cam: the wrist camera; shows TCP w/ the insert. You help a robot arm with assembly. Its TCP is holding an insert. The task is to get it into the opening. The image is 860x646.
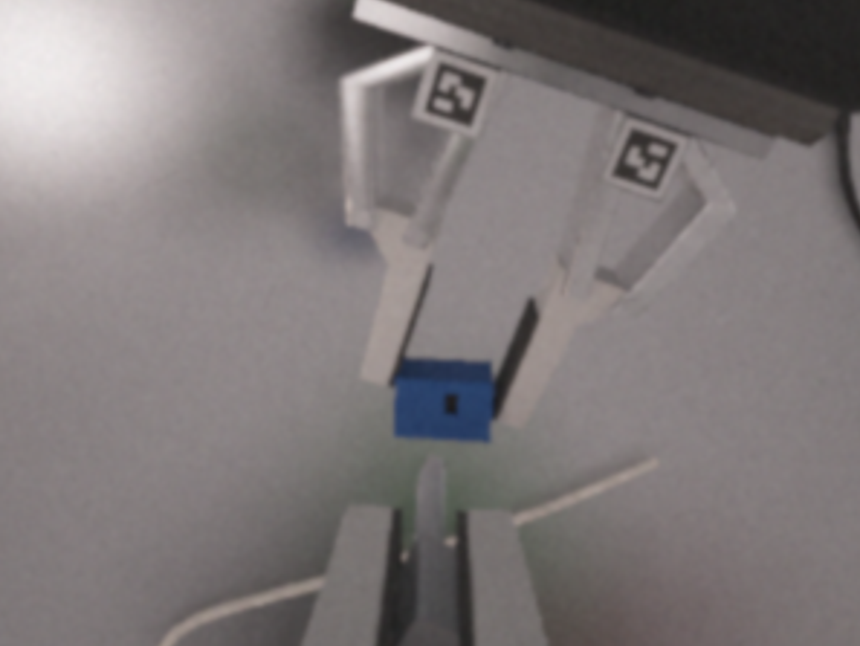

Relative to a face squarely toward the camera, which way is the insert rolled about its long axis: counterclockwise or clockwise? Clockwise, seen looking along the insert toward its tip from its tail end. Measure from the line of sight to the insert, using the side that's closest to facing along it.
clockwise

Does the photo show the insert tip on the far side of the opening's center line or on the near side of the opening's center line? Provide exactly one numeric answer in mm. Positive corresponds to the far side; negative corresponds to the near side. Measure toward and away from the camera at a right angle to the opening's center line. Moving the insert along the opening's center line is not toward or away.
-2.8

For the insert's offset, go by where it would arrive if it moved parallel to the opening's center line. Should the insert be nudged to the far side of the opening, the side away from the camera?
Yes

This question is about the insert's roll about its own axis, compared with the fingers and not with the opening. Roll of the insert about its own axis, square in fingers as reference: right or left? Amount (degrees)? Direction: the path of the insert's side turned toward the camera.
Hard to tell from this view: somewhere between 9° right and 43° right. A closer look or another angle would help.

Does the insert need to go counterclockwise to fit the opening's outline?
Yes

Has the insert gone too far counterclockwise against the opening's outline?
No

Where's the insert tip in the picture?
[431, 467]

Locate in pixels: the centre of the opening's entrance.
[451, 404]

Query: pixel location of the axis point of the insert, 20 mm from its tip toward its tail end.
[429, 524]

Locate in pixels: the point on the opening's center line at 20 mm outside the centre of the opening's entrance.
[448, 440]

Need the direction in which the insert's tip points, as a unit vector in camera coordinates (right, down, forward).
[0.02, -0.27, 0.96]

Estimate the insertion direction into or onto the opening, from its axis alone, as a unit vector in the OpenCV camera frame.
[0.06, -0.27, 0.96]

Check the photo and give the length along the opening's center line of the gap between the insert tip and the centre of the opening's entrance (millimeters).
37.6

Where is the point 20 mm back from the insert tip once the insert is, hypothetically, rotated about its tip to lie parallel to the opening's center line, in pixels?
[424, 524]
